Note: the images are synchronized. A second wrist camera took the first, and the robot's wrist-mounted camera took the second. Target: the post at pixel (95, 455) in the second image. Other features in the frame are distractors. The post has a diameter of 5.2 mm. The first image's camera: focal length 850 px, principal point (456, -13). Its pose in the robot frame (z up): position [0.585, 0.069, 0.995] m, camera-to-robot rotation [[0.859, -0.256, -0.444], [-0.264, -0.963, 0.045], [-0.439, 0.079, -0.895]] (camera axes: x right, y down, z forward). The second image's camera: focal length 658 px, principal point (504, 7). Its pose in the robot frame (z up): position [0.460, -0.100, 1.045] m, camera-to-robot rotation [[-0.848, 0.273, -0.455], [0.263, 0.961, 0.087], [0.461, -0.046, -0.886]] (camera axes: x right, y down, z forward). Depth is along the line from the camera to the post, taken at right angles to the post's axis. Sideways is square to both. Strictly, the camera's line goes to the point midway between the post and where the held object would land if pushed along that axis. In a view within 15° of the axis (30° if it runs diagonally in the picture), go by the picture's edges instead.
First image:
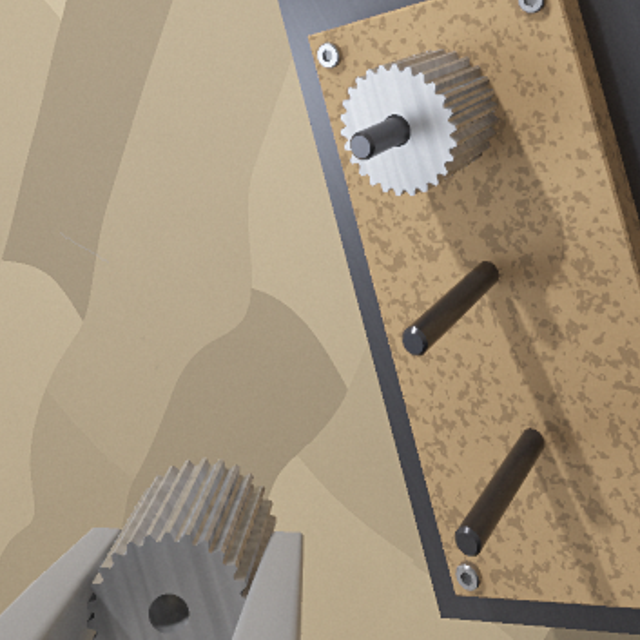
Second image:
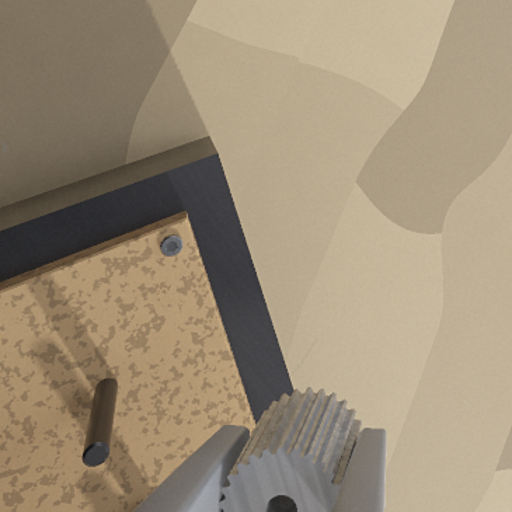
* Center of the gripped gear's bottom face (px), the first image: (205, 528)
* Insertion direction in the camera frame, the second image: [-0.46, 0.05, 0.89]
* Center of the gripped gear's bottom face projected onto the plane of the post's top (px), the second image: (296, 405)

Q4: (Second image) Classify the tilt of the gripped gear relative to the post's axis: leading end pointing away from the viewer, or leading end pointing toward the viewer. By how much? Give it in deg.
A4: Toward, 1°
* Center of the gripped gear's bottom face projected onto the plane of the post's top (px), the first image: (266, 472)
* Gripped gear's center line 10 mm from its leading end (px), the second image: (296, 474)
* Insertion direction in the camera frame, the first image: [0.44, -0.08, 0.90]
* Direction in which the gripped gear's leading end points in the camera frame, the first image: [-0.01, -0.02, 1.00]
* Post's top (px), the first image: (466, 544)
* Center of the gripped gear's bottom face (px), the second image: (310, 441)
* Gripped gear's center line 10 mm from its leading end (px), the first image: (188, 568)

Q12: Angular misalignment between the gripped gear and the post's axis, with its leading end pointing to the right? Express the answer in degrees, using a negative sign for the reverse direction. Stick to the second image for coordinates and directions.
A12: +27

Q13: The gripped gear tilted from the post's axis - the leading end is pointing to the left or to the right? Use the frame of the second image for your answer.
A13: Right
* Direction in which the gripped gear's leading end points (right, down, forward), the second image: [-0.01, -0.02, 1.00]
